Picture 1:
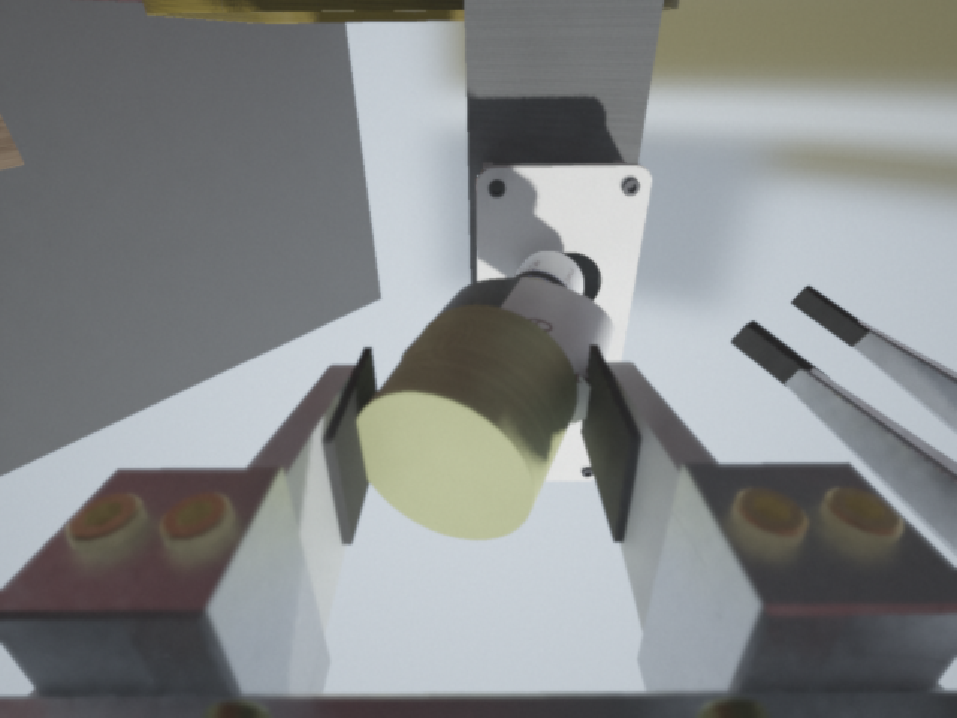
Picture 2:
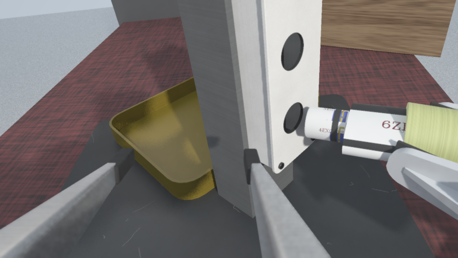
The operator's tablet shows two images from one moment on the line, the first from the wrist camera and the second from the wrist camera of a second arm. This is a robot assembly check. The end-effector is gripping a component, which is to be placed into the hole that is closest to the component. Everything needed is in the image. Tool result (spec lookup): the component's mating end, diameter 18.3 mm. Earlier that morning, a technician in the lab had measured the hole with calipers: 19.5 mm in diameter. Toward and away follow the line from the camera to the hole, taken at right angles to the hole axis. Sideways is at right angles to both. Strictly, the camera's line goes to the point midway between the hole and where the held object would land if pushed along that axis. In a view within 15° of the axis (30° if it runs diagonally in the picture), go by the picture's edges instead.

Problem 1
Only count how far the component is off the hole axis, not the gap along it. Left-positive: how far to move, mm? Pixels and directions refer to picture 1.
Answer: -4.3 mm
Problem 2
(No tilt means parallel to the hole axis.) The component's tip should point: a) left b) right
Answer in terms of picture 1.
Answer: a
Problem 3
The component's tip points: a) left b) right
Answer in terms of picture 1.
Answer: b
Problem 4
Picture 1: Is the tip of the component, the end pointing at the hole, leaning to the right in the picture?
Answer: Yes
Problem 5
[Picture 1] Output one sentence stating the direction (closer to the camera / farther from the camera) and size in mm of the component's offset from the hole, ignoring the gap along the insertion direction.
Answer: The component is 5.5 mm closer to the camera.
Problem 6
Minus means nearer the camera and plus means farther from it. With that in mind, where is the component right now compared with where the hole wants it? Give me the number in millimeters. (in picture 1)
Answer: -5.5 mm
